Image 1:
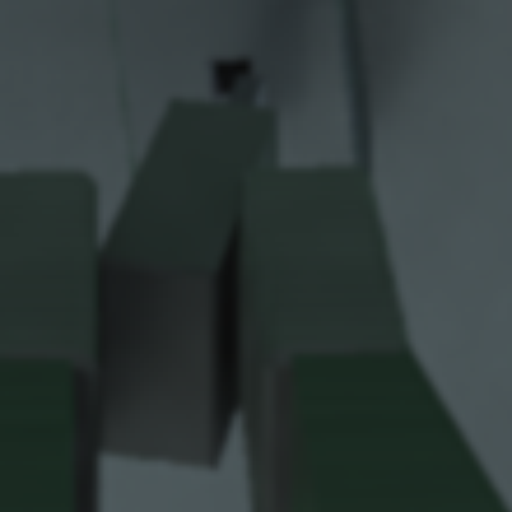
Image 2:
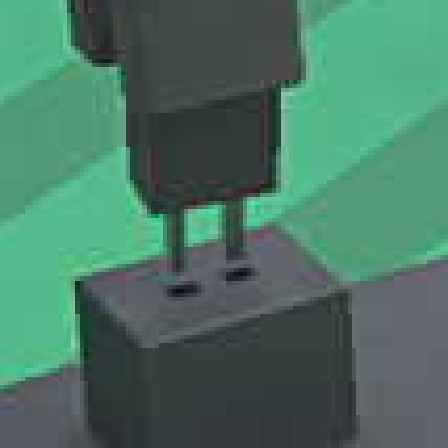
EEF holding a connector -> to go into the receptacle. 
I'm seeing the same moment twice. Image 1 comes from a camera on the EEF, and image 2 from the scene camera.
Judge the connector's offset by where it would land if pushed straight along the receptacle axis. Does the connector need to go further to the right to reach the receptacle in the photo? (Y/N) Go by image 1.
N
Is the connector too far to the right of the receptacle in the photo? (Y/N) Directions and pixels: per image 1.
Y
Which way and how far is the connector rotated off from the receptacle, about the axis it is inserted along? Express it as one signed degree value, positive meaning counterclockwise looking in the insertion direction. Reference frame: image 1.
-6.6°
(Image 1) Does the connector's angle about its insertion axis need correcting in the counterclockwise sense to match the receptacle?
Yes.
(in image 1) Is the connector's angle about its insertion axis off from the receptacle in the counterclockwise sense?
No.
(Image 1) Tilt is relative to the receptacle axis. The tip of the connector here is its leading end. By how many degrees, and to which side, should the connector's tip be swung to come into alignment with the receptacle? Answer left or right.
7.6 degrees, left
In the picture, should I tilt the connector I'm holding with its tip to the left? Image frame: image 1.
Yes
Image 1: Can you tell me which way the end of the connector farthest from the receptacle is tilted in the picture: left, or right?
Left
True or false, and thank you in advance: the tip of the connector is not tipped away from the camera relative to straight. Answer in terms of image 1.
True
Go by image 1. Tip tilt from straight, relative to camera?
1.9° toward the camera.
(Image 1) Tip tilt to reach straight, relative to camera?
1.9° away from the camera.
